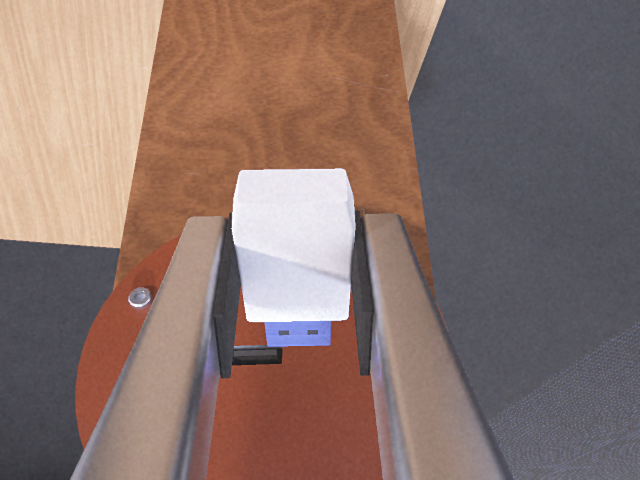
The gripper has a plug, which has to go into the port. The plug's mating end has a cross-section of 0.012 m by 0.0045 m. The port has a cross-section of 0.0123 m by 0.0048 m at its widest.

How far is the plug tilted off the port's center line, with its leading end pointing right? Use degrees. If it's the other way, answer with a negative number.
-2
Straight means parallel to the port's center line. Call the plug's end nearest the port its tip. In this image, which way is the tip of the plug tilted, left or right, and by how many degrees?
Left, 2 degrees
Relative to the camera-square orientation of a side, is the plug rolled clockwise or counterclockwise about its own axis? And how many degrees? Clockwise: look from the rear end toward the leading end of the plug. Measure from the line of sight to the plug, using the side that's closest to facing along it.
clockwise, 2°
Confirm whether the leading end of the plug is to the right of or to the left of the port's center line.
right
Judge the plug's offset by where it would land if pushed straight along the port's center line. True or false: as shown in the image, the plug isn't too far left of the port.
True
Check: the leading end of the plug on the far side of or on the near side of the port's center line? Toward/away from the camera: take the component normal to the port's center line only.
near side
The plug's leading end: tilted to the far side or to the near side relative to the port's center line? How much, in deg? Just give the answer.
far side, 1°
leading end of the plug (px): [298, 336]
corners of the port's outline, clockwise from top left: [227, 346], [282, 344], [282, 363], [226, 365]
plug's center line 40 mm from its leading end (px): [293, 207]
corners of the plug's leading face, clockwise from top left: [267, 326], [329, 325], [330, 346], [267, 347]
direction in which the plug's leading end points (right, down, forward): [-0.01, 0.58, 0.82]
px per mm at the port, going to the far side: 4.1
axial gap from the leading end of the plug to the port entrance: 21 mm
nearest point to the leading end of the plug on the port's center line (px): [243, 308]
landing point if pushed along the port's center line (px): [304, 380]
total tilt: 2°
